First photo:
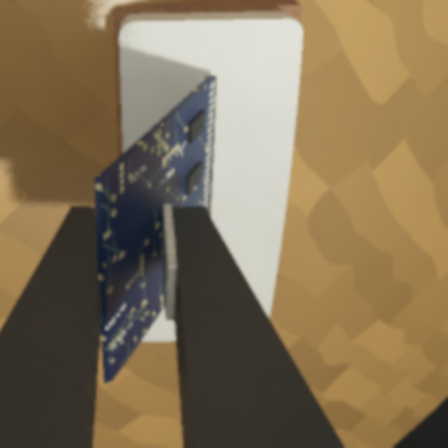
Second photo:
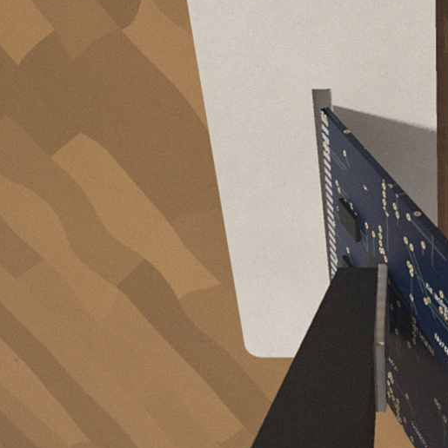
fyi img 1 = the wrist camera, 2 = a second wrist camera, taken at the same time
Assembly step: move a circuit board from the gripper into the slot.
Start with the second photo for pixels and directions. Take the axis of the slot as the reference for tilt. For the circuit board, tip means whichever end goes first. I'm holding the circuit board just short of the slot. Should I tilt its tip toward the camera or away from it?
Toward the camera.
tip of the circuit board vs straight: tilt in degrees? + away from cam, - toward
+4°
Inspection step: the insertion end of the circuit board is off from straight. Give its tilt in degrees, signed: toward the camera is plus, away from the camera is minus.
-4°
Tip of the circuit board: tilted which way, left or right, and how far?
26° to the left
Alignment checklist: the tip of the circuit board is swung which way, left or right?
left
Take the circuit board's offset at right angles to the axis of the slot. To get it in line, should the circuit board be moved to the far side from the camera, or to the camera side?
To the camera side, 1.9 mm.
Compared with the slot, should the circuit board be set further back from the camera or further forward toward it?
Further forward
